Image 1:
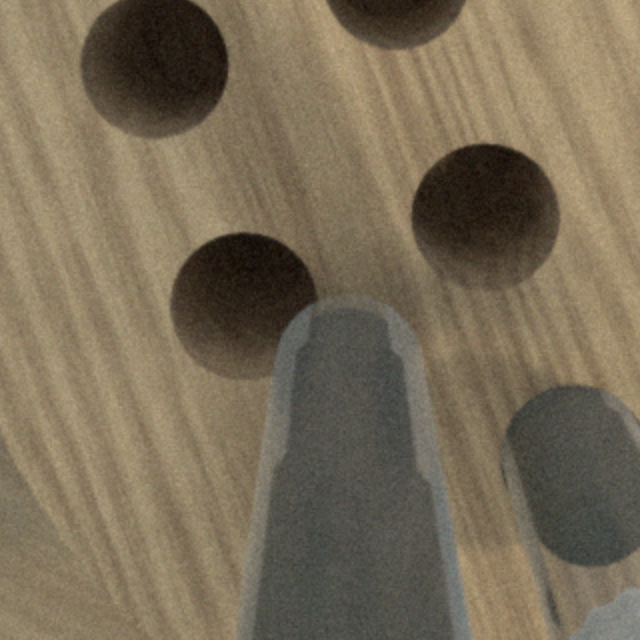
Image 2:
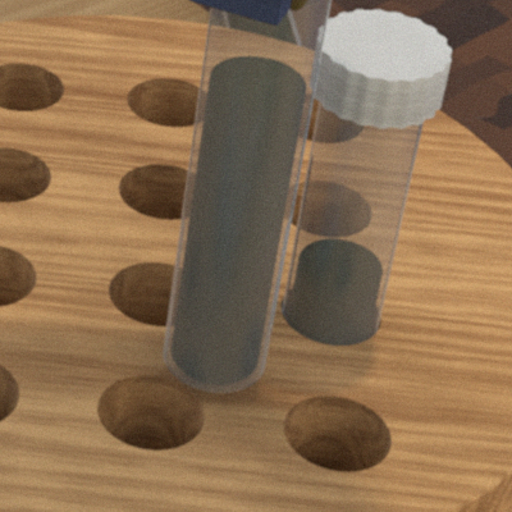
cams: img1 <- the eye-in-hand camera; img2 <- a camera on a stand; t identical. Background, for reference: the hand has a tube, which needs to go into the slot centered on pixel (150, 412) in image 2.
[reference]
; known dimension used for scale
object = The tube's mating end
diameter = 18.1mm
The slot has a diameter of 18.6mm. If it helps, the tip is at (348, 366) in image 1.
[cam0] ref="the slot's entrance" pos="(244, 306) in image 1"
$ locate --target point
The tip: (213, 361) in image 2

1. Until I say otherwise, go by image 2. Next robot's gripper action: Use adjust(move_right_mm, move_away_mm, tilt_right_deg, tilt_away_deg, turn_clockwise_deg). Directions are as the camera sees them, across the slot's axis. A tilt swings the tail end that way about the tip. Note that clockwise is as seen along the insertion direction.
adjust(-9.5, -10.9, 0, -1, 0)

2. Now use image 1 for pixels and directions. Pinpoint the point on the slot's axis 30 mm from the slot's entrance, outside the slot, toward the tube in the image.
(218, 399)

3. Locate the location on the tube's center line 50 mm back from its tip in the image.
(352, 585)

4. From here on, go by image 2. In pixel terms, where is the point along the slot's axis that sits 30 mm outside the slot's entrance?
(168, 278)

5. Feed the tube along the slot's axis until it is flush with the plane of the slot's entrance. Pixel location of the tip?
(210, 379)

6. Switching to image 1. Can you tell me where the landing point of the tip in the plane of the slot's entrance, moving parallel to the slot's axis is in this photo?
(348, 354)
